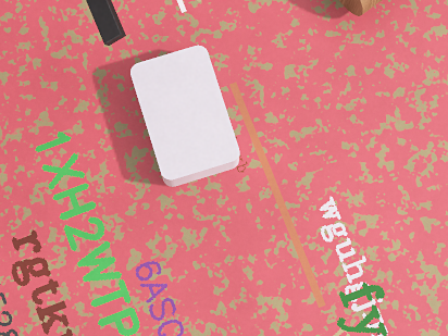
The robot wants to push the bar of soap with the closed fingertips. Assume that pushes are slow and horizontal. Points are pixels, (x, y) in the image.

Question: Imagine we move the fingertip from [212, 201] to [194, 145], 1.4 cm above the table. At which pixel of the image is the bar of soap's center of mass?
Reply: [185, 116]

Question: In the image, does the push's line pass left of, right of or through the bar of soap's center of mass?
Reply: Through it

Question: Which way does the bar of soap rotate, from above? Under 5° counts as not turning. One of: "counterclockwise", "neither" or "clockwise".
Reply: neither
